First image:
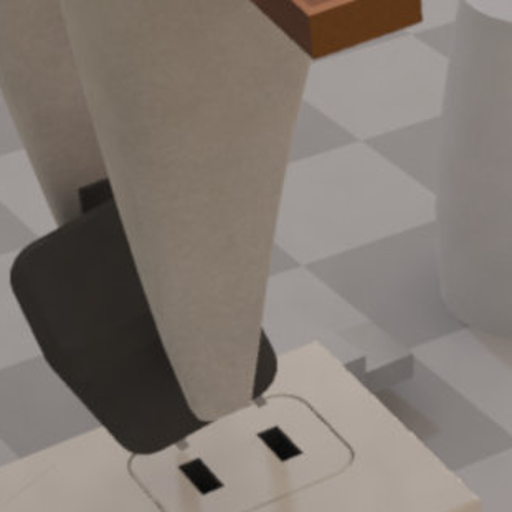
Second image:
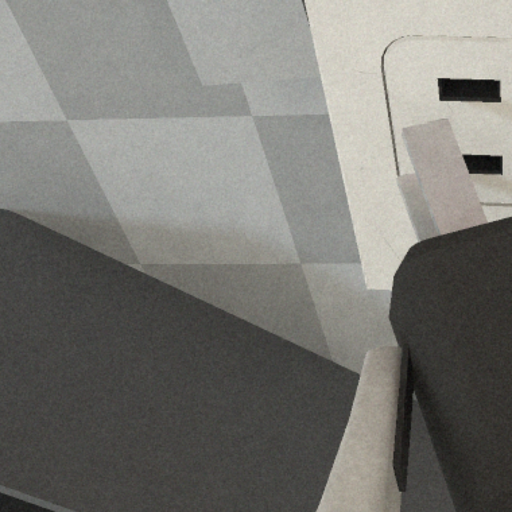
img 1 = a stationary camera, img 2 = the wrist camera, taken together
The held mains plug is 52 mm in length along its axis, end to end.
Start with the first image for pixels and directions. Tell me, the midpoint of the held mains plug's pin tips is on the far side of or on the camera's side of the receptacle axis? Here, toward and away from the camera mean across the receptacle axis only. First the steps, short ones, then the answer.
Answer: The first image: tip at (216, 410), receptacle at (240, 459)
The second image: tip at (420, 149), receptacle at (471, 128)
Let g be the gap along the axis, d the offset away from the first image's camera, and s the offset to the right in the first image
s ≈ -2.3 mm
In the first image it looks 7.6 mm out along the axis: 0.8 g + 0.6 d = 7.6
In the second image it looks -6.5 mm across the axis (right is positive): -0.98 d + 0.2 s = -6.5
Solving: g = 4.9 mm, d = 6.2 mm
So: Far side
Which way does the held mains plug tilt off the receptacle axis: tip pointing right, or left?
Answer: Right
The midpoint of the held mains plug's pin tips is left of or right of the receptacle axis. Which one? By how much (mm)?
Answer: Left, 2.3 mm
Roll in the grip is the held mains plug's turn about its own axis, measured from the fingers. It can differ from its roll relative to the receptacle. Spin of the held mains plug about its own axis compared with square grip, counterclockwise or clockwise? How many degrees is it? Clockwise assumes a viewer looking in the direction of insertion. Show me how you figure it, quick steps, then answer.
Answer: Across its tip, its midline runs from (172, 434) to (259, 386)
Square in the fingers, that would run from (177, 442) to (254, 379)
So it's rolled about 11° clockwise
So: Clockwise, 11°
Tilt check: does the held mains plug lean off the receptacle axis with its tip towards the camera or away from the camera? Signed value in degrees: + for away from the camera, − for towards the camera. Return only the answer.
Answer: 31
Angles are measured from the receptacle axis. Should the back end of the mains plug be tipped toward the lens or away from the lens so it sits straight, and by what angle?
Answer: Away from the lens, 31°
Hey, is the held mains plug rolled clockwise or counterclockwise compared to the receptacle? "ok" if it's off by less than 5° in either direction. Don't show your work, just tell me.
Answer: Clockwise
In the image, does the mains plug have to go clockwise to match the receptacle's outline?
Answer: No.
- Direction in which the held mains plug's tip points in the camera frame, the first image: [0.15, 0.41, 0.90]
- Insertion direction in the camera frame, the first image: [0.06, 0.84, 0.54]
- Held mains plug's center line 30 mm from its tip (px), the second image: (494, 349)
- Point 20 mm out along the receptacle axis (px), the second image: (456, 231)
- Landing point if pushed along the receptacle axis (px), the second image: (424, 127)
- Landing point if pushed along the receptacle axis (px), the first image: (220, 437)
